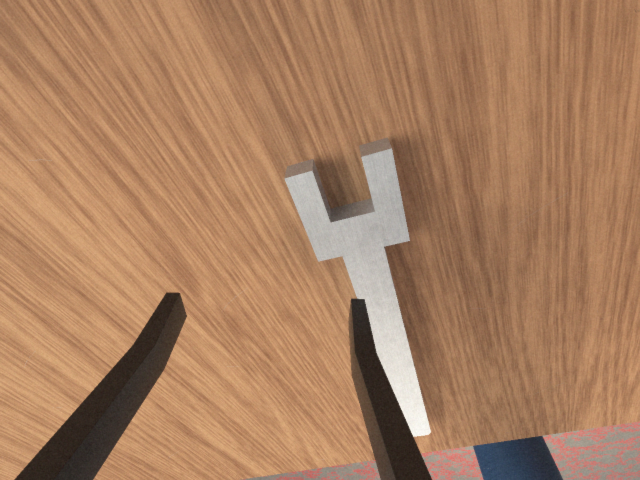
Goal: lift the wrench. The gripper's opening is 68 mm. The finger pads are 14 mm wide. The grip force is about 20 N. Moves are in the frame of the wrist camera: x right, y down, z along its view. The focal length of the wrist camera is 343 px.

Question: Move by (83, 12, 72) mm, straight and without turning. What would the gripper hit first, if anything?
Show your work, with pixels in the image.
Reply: Path of the gripper's tip: (266, 307) to (418, 303)
Height above the table: 41 mm to -11 mm
After 88 mm, a finger hits the table at (468, 298).
Answer: The table

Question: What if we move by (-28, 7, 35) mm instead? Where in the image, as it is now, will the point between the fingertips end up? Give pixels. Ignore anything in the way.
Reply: (222, 307)

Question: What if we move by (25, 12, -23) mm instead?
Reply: (329, 354)

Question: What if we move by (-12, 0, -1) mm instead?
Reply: (235, 308)

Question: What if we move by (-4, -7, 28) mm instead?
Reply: (267, 282)

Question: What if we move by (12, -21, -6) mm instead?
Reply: (294, 257)

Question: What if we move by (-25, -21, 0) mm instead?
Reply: (206, 256)
